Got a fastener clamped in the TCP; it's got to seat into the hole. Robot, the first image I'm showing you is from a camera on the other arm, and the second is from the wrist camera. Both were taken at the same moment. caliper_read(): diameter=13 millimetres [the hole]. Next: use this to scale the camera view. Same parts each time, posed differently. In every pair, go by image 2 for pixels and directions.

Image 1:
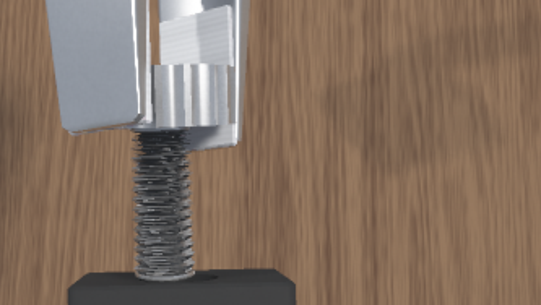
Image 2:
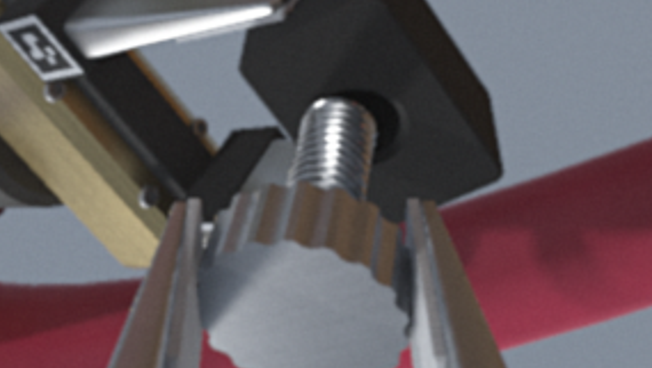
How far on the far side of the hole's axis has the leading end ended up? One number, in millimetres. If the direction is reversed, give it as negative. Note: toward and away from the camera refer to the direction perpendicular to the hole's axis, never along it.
-0.9
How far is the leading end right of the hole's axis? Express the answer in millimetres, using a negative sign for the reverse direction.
-3.3
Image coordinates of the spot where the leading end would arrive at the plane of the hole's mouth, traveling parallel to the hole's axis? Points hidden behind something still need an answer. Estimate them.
x=340, y=121

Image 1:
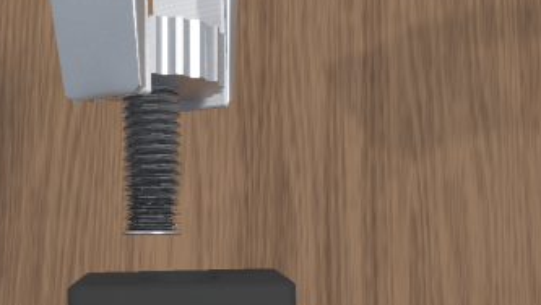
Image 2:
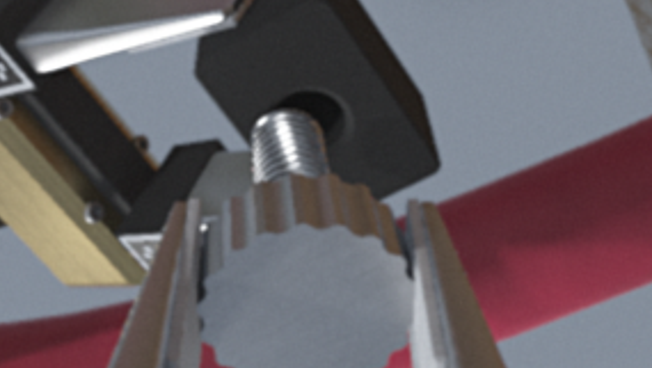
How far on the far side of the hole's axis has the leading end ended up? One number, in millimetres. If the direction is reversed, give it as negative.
-3.6
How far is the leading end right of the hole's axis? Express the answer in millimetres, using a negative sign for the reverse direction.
-3.8
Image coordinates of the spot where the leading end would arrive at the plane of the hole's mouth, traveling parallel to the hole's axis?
x=285, y=109
